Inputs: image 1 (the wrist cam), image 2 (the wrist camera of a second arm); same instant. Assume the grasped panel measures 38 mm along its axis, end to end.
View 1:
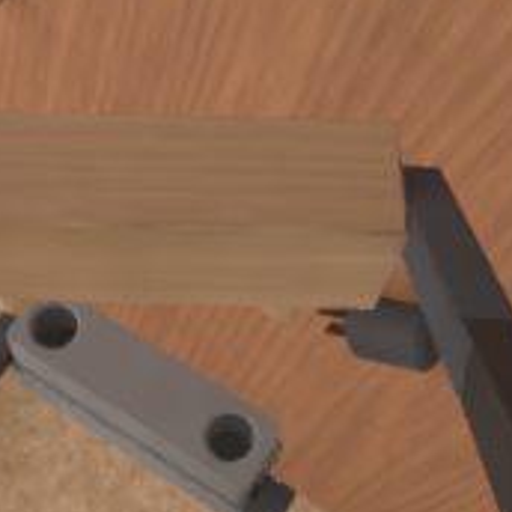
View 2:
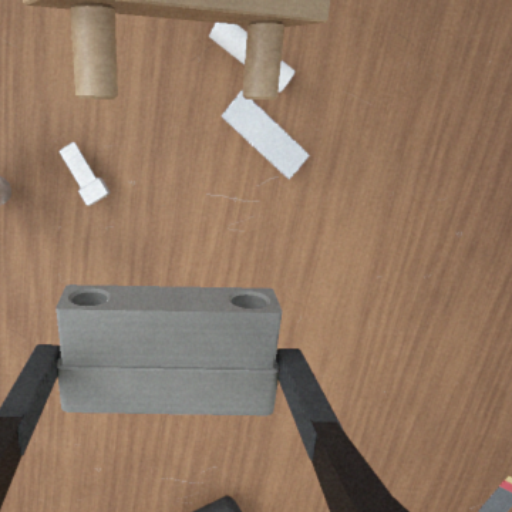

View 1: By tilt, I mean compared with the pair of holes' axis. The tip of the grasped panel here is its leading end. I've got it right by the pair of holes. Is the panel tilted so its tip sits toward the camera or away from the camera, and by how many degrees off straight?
Tip toward the camera, 3°
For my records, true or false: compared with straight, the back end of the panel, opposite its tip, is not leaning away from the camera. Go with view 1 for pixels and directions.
False
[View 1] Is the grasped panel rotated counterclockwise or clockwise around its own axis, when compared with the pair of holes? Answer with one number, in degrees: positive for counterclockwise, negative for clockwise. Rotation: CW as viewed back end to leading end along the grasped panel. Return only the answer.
32
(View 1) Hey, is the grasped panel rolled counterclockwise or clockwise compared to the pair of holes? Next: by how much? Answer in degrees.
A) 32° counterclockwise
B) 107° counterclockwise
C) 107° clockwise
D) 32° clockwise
A
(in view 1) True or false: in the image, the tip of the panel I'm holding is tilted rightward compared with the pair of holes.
False
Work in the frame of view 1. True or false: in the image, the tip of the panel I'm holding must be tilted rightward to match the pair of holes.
True
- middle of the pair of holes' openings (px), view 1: [140, 379]
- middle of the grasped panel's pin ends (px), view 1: [151, 294]
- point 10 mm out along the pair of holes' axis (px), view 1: [138, 364]
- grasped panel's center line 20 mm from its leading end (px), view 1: [152, 235]
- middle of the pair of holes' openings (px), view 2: [169, 298]
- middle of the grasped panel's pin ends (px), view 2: [185, 99]
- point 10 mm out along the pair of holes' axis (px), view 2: [170, 260]
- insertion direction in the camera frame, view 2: [-0.02, 0.86, 0.51]
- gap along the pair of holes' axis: 45 mm
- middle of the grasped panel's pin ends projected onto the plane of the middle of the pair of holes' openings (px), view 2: [180, 294]
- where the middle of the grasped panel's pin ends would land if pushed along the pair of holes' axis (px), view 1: [158, 378]
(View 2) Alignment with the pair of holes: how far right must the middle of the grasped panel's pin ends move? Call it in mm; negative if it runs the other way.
-3
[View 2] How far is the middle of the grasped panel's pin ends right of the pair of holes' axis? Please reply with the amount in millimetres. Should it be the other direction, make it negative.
3
